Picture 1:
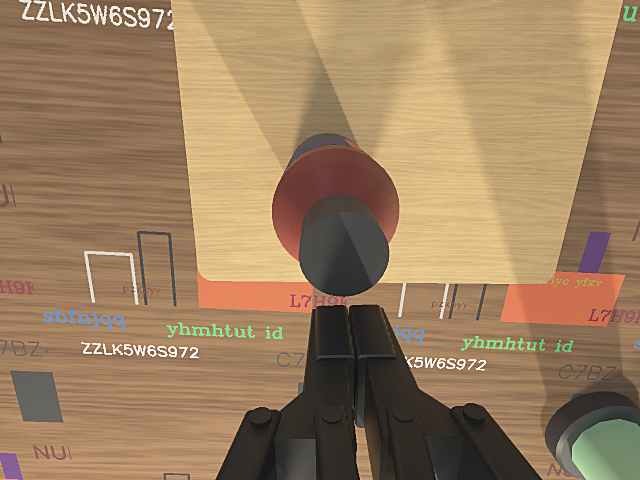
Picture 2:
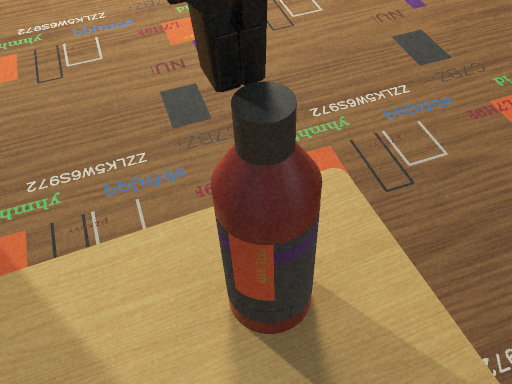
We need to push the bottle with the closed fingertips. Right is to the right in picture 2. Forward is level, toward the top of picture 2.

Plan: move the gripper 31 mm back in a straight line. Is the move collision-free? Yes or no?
No
